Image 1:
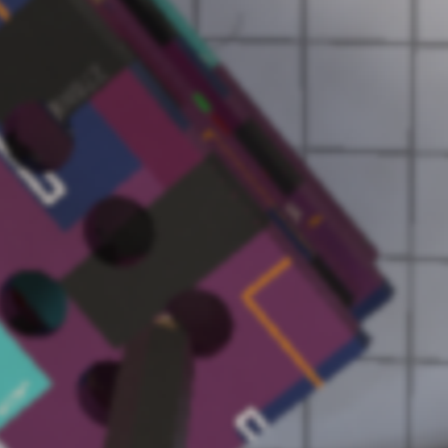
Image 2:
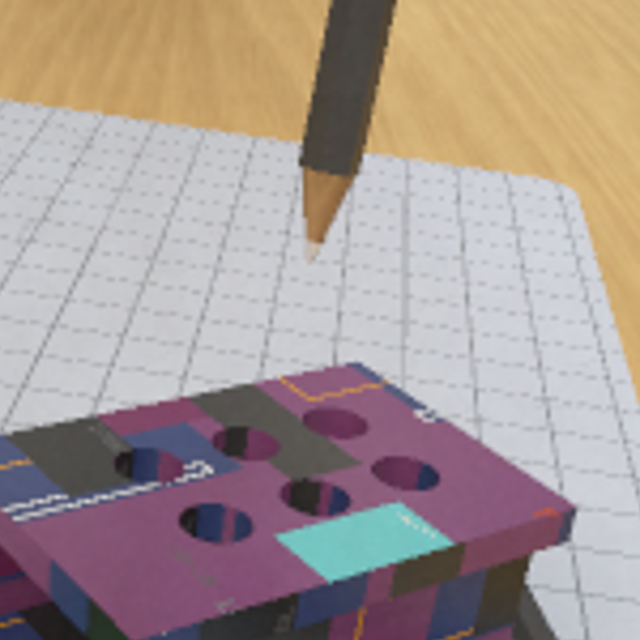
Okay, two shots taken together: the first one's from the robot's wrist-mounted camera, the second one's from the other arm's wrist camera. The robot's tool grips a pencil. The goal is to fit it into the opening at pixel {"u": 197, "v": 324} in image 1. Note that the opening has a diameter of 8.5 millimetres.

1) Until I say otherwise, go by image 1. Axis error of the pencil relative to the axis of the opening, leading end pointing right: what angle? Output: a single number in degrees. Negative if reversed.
-10.4
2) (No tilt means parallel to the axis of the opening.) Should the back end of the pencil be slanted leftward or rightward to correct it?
It should be slanted leftward.
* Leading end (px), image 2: (309, 263)
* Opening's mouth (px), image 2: (335, 422)
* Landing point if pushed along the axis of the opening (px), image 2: (287, 411)
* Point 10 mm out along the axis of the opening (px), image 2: (347, 350)
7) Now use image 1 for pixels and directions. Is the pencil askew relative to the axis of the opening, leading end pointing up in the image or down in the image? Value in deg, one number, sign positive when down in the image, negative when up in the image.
-3.2
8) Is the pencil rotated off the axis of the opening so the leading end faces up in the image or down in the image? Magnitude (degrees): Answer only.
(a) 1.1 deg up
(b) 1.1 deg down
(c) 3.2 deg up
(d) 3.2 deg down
c
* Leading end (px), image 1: (165, 319)
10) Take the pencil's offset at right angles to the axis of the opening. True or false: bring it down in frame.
True
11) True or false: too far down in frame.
False
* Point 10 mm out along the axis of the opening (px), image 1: (178, 348)
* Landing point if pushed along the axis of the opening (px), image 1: (206, 271)
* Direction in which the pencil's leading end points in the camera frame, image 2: [-0.19, 0.90, 0.40]
